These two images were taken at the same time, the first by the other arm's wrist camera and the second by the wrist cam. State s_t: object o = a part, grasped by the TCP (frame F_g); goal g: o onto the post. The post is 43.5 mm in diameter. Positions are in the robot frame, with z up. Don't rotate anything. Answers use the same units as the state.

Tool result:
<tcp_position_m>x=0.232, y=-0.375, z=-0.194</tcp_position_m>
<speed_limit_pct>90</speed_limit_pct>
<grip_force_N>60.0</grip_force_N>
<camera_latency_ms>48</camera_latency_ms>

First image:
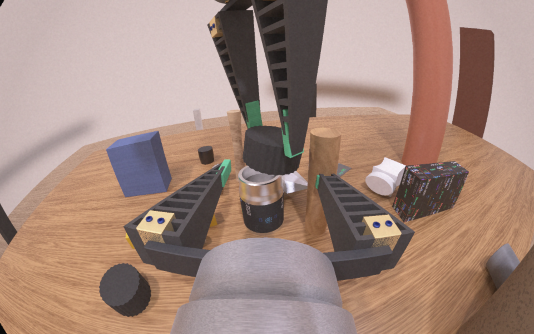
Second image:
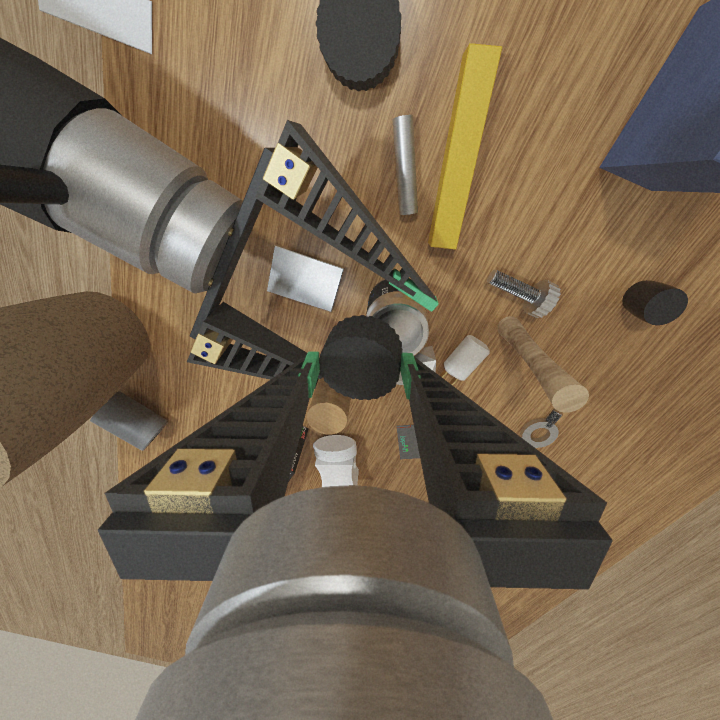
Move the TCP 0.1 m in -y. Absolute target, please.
x=0.232, y=-0.475, z=-0.194
